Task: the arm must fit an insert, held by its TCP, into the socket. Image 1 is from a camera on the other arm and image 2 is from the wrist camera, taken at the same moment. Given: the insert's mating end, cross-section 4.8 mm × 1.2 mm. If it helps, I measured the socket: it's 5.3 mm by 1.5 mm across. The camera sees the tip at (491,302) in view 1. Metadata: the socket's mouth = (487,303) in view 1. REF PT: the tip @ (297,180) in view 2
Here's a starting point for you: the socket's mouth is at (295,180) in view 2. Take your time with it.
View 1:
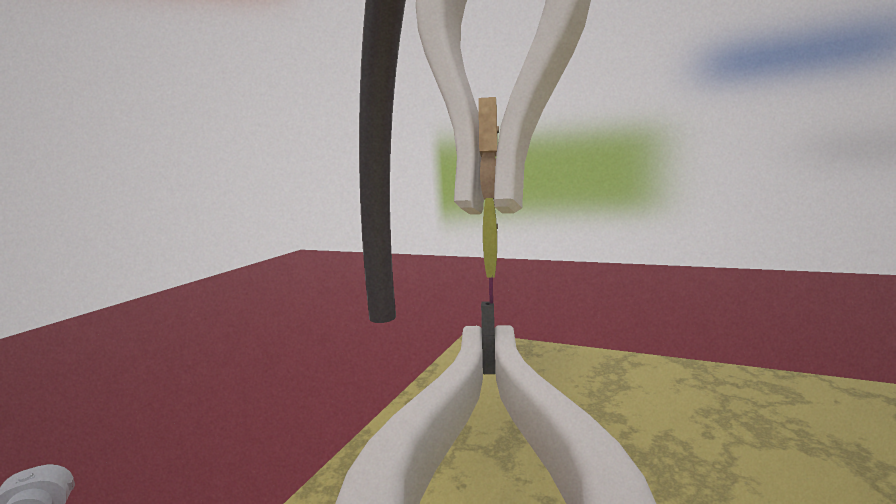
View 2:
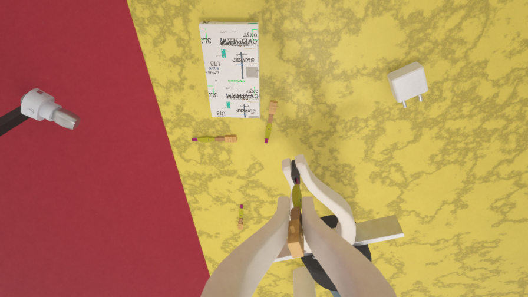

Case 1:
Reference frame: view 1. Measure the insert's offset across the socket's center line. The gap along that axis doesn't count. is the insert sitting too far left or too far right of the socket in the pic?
too far right

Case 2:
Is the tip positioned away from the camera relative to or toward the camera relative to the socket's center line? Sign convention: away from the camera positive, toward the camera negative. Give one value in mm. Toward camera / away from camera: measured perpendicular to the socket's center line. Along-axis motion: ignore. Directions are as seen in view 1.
-0.3

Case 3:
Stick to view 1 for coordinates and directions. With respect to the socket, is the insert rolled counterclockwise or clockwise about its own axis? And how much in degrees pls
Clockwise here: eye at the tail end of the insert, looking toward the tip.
Unclear from this view: somewhere between 15° clockwise and 19° counterclockwise. I'd look again from closer, or from another side.

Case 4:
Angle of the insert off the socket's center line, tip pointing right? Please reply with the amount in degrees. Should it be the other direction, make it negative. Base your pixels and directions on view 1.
0

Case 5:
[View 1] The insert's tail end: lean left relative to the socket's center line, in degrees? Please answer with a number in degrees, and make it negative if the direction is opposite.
0

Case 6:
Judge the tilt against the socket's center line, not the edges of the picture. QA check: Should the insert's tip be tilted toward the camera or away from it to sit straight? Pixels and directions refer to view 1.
The tip should be tilted 4° away from the camera.

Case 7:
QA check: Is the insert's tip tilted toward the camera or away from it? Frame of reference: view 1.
The tip is tilted 4° toward the camera.
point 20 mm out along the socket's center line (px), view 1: (486,245)
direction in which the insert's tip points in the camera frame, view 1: [0.02, 1.00, 0.02]
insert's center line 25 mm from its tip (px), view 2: (297,199)
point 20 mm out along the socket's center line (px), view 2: (295,197)
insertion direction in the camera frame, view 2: [0.10, -0.48, 0.87]
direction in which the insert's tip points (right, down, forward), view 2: [0.12, -0.41, 0.90]
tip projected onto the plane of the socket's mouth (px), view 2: (297,180)
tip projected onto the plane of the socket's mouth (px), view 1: (491,303)
